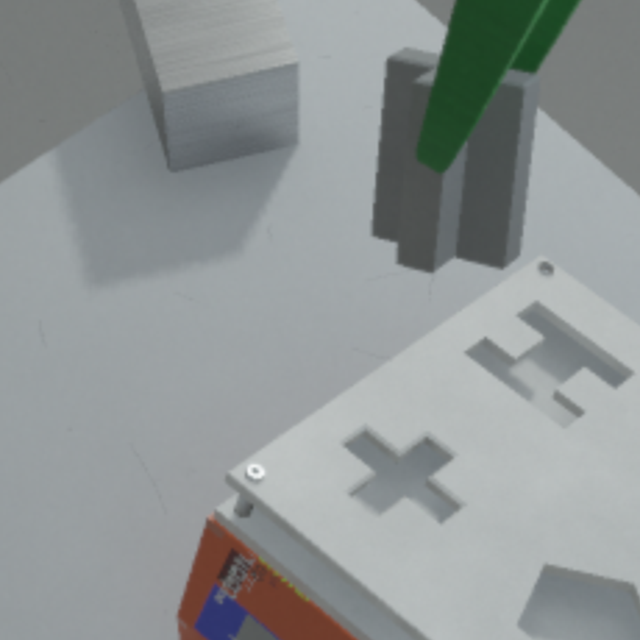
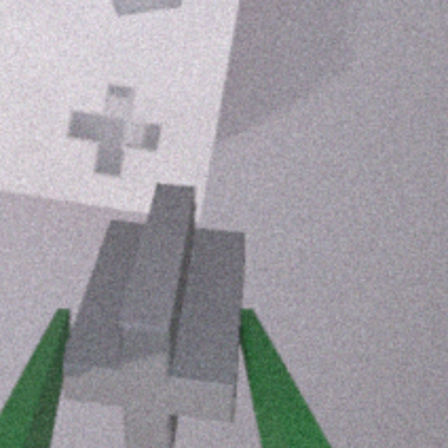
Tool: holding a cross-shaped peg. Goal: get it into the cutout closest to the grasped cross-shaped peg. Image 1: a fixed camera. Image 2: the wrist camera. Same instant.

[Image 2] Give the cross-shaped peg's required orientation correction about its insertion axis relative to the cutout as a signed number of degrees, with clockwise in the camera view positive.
10°
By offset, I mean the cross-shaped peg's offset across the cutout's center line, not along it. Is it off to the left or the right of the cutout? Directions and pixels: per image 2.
right
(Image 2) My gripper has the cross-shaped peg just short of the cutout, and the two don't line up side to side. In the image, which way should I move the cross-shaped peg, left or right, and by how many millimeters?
Left, 17.7 mm
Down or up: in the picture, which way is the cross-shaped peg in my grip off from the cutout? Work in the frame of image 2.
down
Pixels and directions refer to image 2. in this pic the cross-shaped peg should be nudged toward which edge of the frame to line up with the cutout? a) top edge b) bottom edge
a
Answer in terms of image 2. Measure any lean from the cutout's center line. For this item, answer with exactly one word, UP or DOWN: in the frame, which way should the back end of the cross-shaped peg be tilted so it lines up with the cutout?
UP
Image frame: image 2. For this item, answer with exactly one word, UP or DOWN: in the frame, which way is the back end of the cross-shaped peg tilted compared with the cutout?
DOWN
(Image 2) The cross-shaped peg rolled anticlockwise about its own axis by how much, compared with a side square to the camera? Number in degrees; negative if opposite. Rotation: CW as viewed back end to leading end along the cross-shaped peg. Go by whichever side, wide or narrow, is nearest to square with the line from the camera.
10
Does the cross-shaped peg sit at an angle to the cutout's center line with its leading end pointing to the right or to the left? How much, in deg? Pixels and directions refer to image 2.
Right, 12 degrees
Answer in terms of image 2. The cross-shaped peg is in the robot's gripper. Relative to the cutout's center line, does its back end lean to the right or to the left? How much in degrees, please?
Left, 12 degrees
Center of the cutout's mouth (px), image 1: (403, 473)
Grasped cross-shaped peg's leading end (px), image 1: (444, 248)
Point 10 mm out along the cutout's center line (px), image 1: (412, 450)
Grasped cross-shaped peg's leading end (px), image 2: (177, 239)
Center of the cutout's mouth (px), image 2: (115, 131)
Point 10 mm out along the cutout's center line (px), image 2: (115, 137)
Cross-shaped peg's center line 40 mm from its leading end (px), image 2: (152, 361)
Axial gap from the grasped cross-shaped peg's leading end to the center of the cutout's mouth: 0.0951 m
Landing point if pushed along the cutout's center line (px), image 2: (158, 147)
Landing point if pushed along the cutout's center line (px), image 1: (352, 495)
